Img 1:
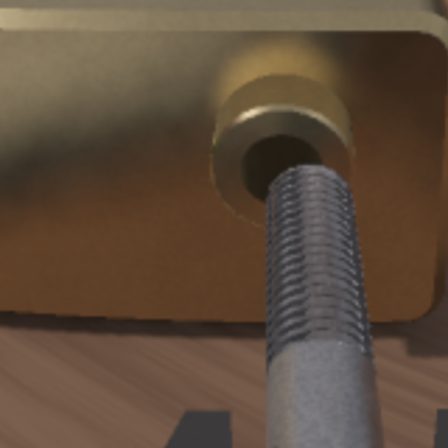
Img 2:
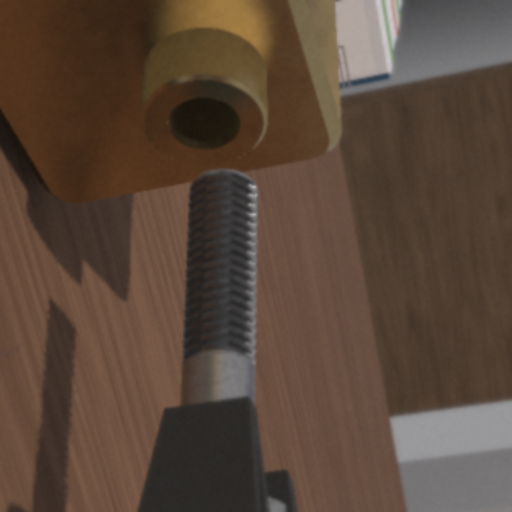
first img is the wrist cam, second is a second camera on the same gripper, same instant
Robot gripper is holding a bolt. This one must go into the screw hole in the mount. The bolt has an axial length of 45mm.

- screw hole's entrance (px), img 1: [282, 171]
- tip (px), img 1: [309, 199]
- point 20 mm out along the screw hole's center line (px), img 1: [276, 294]
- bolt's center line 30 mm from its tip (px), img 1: [325, 445]
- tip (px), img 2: [223, 189]
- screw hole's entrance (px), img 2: [204, 124]
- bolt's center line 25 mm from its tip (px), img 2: [218, 382]
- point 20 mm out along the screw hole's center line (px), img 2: [202, 265]
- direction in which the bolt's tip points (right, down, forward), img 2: [0.02, -0.91, 0.42]
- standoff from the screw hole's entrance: 7.8 mm
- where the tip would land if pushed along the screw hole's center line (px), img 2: [223, 137]
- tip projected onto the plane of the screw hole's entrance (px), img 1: [309, 157]
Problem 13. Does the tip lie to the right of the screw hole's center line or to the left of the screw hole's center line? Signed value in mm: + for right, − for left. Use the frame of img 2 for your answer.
2.3
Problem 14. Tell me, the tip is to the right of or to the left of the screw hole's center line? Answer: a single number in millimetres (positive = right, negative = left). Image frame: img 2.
2.3
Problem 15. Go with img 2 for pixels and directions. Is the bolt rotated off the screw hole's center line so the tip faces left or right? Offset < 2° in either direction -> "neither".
neither
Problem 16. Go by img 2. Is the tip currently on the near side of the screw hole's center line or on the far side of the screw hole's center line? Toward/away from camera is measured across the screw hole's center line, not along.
far side
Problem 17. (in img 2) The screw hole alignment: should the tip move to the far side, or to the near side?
near side
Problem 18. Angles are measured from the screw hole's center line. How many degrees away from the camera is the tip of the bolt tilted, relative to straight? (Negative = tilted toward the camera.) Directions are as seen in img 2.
-2°
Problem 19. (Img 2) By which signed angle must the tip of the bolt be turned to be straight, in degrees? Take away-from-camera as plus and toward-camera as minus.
+2°
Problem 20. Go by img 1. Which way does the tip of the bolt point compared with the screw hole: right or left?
Left
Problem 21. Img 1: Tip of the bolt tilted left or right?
Left
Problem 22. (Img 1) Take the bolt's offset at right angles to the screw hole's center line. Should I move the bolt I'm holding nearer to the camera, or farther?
I should move it farther.
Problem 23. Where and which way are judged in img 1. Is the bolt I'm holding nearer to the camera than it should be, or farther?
It's nearer than it should be.
